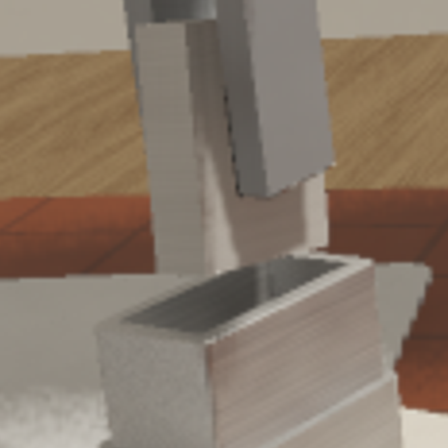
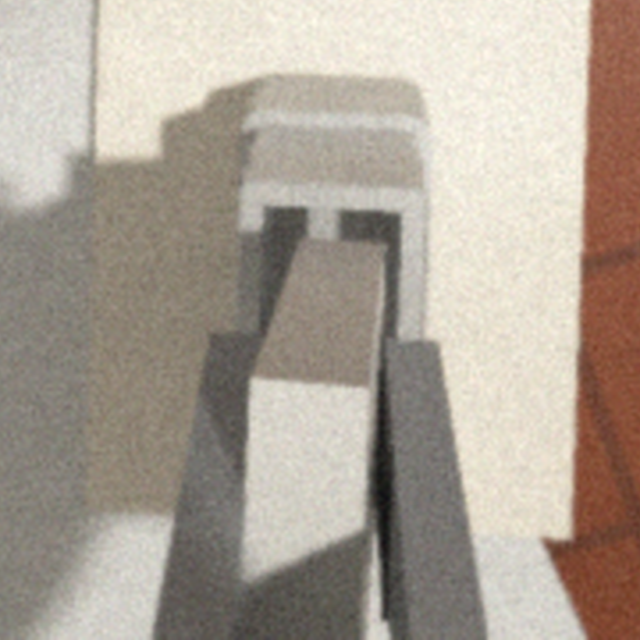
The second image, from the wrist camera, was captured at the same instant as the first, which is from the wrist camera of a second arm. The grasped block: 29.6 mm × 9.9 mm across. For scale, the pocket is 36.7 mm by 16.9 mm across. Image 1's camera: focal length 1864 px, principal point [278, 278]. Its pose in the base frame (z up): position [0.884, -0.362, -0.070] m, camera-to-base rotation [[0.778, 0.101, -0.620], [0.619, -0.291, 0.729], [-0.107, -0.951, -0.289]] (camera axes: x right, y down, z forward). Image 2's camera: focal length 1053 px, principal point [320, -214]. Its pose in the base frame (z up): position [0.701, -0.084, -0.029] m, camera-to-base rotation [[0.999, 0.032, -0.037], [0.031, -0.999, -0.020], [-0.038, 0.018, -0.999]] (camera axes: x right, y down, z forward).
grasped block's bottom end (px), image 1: [245, 259]
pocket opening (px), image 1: [237, 291]
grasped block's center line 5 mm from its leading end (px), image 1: [242, 227]
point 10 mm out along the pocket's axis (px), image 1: [230, 229]
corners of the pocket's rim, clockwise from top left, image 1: [117, 321], [268, 252], [351, 262], [201, 334]
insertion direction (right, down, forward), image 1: [0.11, 0.95, 0.29]
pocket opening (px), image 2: [327, 358]
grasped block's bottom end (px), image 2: [338, 372]
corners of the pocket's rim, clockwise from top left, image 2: [262, 204], [402, 211], [392, 511], [253, 503]
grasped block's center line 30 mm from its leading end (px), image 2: [311, 523]
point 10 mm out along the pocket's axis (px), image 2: [325, 408]
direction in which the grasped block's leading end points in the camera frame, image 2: [0.10, 0.11, 0.99]
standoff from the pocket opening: 5.0 mm
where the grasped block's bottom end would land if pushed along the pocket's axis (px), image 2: [339, 349]
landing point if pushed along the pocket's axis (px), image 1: [249, 289]
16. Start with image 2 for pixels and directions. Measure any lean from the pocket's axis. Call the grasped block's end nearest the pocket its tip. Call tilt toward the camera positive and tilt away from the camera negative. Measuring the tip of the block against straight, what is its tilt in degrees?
-7°
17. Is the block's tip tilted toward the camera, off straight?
No.
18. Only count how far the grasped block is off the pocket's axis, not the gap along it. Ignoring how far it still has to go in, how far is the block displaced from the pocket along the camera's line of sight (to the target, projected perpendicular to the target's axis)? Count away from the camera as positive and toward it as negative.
-1.2 mm
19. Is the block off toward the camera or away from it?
toward
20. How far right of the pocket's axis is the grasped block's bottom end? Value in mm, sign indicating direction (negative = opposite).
1.3
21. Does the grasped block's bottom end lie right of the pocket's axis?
yes
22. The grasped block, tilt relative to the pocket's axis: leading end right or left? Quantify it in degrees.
right, 4°
